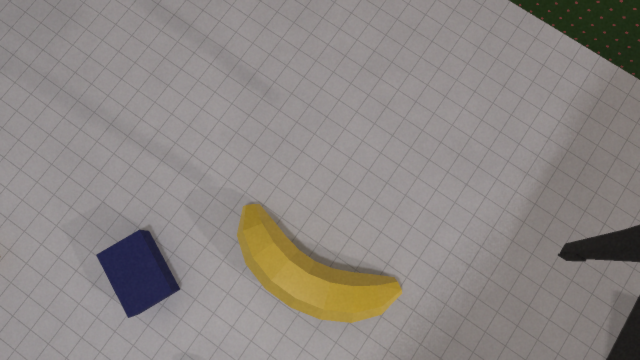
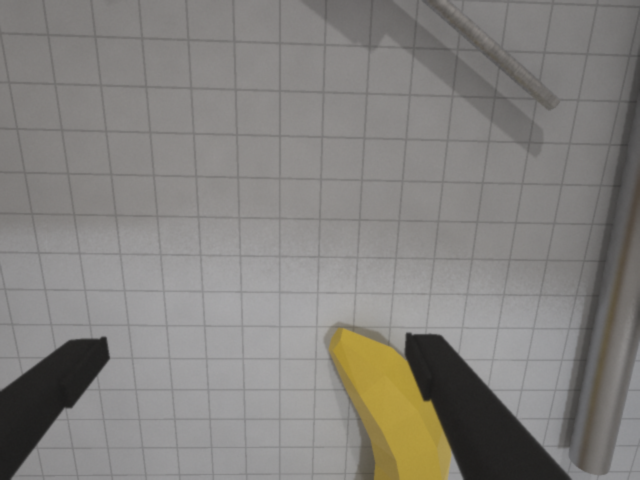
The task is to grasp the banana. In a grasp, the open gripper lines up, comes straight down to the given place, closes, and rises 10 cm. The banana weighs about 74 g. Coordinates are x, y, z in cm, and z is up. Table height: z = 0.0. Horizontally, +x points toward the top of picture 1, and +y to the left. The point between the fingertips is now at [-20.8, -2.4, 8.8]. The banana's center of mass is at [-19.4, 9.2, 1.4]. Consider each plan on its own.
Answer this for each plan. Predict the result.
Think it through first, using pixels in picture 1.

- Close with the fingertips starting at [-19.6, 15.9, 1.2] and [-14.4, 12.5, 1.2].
Open fingertips: [208, 278] and [261, 201]
Their height above the table: 1.2 cm
Way in: clear.
The fingers overlap it by 1.1 cm from their tips.
They meet a corner or a slope.
That's too steep for friction to hold.
Answer: It slips out of the fingers as they lift.

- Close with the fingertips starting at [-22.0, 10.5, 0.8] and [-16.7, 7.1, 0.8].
Open fingertips: [287, 313] and [337, 235]
Their height above the table: 0.8 cm
Way in: clear.
The fingers overlap it by 2.2 cm from their tips.
Width at the pads: 3.5 cm
Once gripped, the pads press on it about 5° from head-on.
Weight: about 74 g
Center of mass: [307, 274], 1.0 cm horizontally from the middle of where it's gripped
The pads can hold that.
Answer: It's held firmly, and lifts cleanly.
